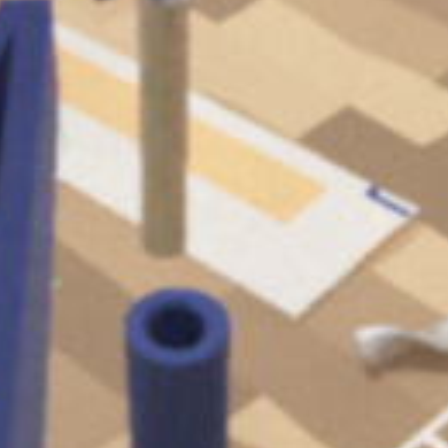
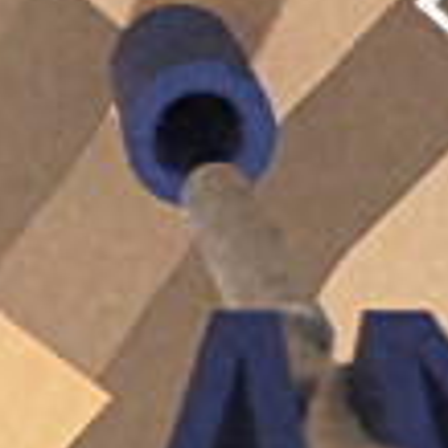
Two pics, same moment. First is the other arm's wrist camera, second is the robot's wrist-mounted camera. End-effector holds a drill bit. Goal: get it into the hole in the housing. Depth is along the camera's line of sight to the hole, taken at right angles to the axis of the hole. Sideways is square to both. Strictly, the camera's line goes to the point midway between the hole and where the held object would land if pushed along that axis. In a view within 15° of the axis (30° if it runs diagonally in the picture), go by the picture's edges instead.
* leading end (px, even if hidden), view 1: [163, 245]
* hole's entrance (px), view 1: [177, 324]
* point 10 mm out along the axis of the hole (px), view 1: [175, 259]
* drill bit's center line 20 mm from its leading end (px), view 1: [163, 102]
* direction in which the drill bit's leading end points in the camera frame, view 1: [0.00, 0.76, 0.65]
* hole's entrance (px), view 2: [200, 136]
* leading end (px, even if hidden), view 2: [215, 194]
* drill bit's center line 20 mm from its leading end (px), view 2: [256, 274]
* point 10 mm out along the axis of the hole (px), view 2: [213, 170]
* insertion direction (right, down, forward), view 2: [0.00, -0.42, 0.91]
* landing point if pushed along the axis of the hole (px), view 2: [199, 151]
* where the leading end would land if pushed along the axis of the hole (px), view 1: [165, 323]

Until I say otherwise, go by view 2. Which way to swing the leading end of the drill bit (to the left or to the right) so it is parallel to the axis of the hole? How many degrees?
2° right

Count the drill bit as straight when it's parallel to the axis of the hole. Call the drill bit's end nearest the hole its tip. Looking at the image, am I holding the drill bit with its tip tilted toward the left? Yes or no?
Yes

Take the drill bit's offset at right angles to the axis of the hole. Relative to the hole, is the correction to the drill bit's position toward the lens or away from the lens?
Toward the lens

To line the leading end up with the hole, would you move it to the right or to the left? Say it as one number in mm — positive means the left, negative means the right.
-0.5

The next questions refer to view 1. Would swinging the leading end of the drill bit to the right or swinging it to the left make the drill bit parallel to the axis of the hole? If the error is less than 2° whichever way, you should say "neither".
neither
